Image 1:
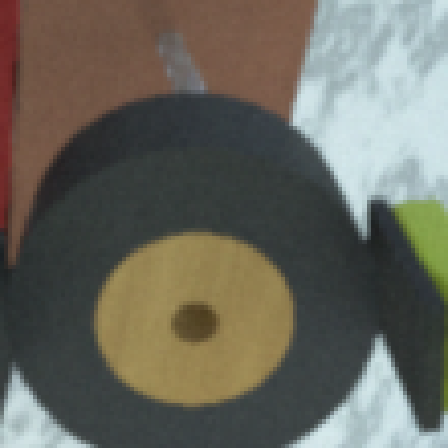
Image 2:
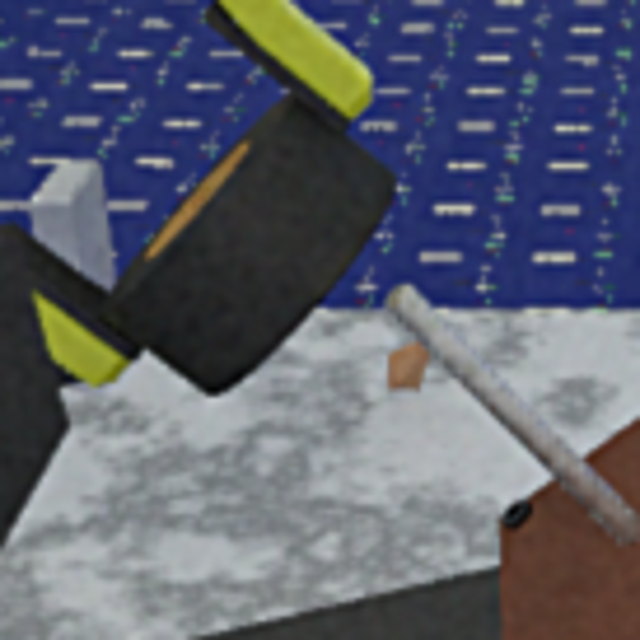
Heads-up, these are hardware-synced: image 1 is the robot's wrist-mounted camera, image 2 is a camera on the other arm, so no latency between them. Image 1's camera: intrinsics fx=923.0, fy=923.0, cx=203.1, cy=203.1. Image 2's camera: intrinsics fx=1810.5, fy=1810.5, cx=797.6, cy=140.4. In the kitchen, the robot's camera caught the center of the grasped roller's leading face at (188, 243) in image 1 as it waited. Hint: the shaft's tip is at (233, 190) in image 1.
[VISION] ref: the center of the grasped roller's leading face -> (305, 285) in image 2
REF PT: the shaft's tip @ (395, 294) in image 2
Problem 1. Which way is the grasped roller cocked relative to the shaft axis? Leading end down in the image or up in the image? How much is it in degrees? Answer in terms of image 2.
up, 6.1°

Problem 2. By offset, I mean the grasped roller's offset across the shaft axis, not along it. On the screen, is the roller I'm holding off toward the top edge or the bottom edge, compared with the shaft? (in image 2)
bottom

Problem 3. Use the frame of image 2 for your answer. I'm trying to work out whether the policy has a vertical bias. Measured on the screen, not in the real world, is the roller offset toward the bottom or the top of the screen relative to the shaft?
Bottom

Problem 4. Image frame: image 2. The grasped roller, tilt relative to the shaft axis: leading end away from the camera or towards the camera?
towards

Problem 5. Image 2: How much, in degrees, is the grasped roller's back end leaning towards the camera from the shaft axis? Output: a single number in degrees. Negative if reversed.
-8.2

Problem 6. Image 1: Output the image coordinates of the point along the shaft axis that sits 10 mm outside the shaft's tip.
(248, 225)

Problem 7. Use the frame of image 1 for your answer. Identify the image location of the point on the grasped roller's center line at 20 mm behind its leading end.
(195, 318)

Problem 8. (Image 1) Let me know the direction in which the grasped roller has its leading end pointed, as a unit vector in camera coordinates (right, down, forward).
[-0.05, -0.41, 0.91]

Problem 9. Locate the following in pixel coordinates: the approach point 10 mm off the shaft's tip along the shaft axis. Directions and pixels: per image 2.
(352, 251)

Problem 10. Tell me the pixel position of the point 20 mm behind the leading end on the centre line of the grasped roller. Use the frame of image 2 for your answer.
(202, 204)

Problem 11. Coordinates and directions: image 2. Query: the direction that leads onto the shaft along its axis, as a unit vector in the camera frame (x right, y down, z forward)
[0.57, 0.71, 0.41]

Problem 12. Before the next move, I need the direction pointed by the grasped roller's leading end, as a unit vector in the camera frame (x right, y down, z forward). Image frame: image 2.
[0.70, 0.64, 0.30]

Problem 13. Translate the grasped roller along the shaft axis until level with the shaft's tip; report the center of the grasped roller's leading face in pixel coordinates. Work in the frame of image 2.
(353, 332)

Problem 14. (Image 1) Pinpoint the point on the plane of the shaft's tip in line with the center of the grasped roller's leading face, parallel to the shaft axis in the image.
(175, 202)
